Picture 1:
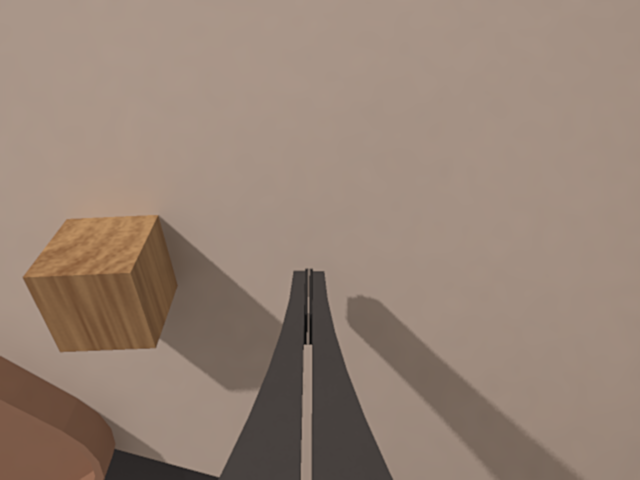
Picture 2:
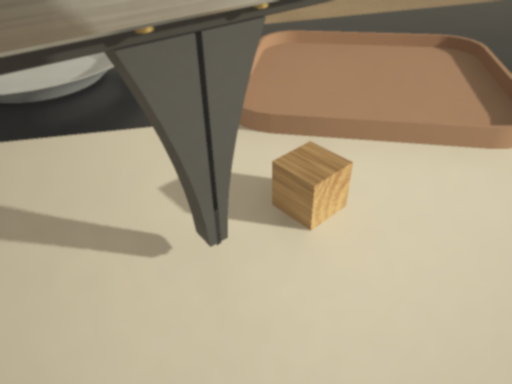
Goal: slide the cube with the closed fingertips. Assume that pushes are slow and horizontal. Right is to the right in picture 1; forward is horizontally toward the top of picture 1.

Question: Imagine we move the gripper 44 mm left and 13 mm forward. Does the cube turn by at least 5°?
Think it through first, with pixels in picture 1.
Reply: The push goes from (308, 283) to (141, 247).
In picture 1, it goes mostly left.
The center of mass is at (110, 282). Projected to the push's height, it's at (113, 276).
The push's line passes above the center of mass.
Pushing left, above the center of mass, turns it counterclockwise.
Answer: Yes.

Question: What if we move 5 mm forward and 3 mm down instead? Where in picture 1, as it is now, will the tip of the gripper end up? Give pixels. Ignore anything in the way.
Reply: (308, 263)
